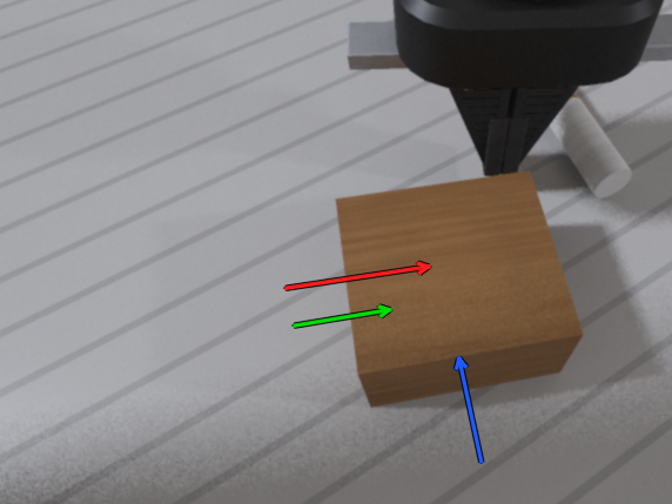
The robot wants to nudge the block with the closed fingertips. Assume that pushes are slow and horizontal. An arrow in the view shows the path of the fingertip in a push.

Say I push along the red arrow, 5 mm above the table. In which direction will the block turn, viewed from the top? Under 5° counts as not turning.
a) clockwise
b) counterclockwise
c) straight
a
